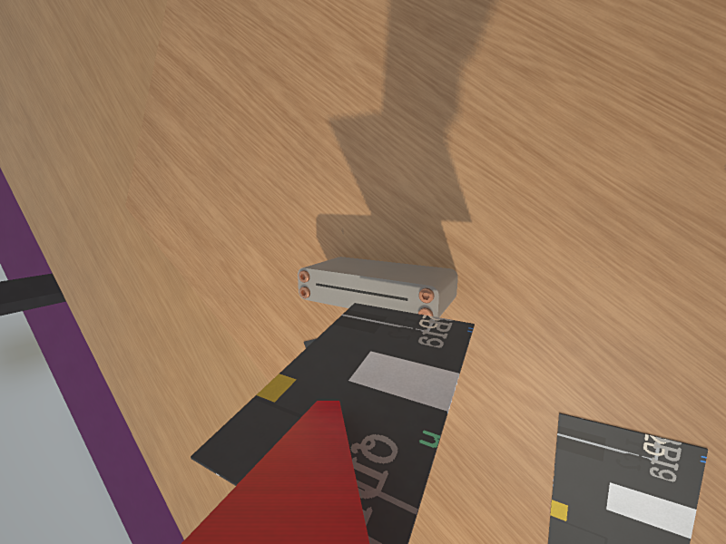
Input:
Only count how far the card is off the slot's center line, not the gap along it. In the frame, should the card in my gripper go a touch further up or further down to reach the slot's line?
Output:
up
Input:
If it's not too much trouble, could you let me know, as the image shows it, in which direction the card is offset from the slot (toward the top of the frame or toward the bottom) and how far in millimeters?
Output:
Toward the bottom of the frame, 1.6 mm
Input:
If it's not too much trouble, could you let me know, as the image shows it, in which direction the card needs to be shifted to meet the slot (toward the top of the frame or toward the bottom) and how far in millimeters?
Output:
Toward the top of the frame, 1.6 mm
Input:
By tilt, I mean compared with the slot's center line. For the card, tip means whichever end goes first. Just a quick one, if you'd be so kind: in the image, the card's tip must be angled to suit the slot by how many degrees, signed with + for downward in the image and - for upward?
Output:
+9°
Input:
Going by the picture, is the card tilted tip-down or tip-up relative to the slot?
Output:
tip-up
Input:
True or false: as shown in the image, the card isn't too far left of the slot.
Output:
True
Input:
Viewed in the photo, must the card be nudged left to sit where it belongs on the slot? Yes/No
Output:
Yes
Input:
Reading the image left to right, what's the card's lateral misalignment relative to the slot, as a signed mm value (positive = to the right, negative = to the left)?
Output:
+32.7 mm
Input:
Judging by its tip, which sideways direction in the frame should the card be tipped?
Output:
Right
